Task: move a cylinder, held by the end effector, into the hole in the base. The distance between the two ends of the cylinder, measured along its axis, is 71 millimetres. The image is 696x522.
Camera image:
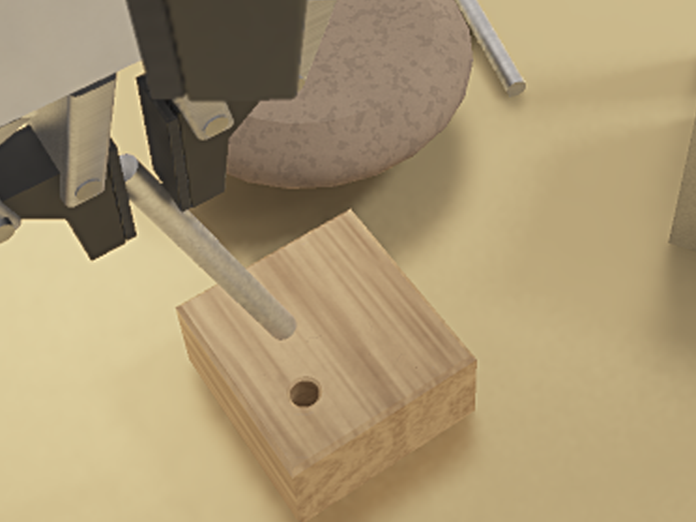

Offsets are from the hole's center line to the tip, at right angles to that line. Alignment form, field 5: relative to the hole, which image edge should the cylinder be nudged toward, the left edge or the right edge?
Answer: Right edge
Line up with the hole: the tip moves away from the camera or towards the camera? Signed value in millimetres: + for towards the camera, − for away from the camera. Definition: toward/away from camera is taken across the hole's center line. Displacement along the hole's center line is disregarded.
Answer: 4.6
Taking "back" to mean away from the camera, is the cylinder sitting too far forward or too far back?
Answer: too far back
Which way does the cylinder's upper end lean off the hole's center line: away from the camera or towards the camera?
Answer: Towards
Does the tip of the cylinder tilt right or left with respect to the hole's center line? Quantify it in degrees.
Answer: Right, 19°
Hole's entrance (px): (304, 392)
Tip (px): (283, 326)
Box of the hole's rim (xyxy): [289, 379, 319, 405]
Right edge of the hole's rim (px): (319, 389)
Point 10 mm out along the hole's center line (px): (300, 369)
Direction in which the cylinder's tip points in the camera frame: [0.32, 0.54, 0.78]
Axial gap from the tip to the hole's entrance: 21.1 mm
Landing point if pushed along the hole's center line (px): (291, 376)
